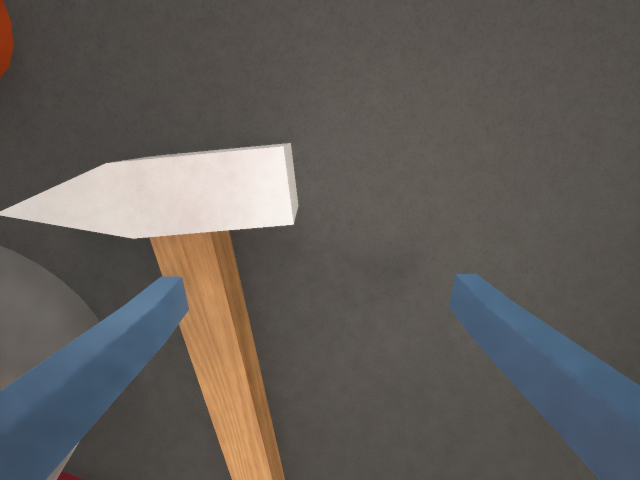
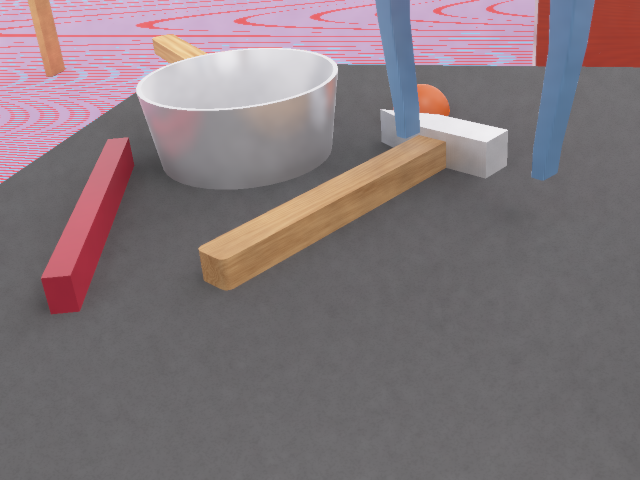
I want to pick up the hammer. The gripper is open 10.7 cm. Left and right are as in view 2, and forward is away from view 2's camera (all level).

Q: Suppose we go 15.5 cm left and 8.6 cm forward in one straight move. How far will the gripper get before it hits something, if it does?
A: About 5.4 cm
